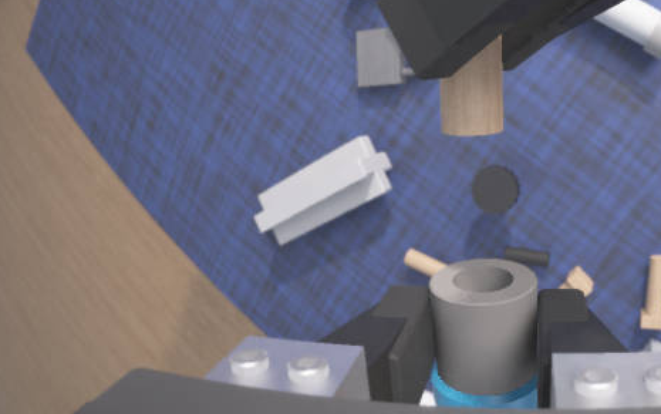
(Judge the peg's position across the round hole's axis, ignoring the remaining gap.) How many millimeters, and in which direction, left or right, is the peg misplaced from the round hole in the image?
1 mm, left
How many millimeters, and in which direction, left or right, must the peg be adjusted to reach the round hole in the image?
1 mm, right
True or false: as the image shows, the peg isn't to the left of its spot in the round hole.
False
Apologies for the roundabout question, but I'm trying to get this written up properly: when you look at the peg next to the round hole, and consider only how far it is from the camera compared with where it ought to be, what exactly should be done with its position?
Move it closer to the camera
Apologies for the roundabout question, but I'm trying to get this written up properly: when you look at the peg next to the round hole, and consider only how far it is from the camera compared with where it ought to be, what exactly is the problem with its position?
It's too far from the camera
